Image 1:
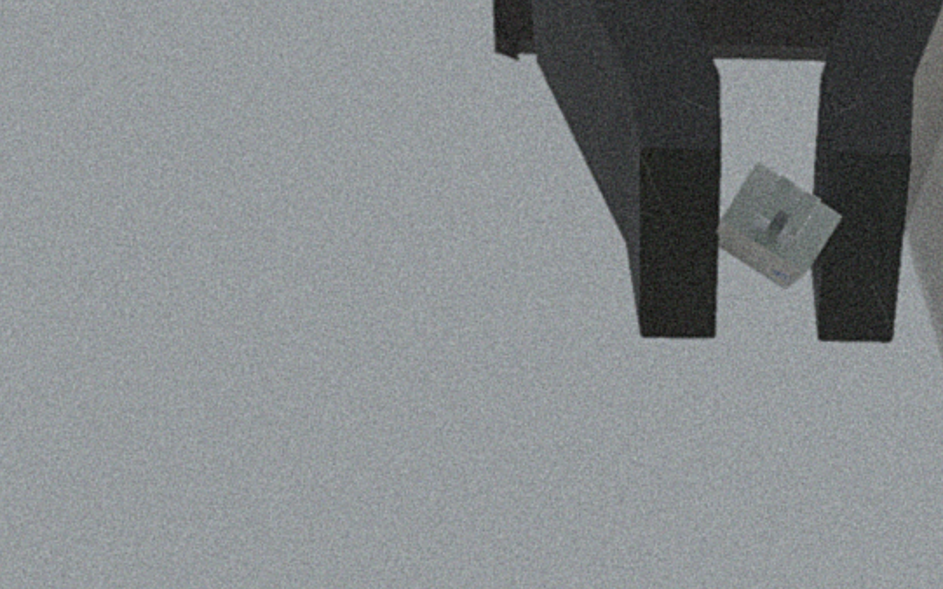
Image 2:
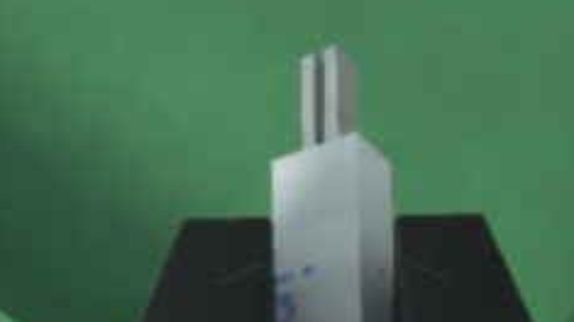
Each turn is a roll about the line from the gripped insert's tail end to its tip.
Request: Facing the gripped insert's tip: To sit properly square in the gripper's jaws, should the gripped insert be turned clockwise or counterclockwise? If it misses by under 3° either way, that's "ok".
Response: Counterclockwise
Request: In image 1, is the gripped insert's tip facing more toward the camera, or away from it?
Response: Toward
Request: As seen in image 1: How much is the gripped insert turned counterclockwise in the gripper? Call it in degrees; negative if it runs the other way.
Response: -31
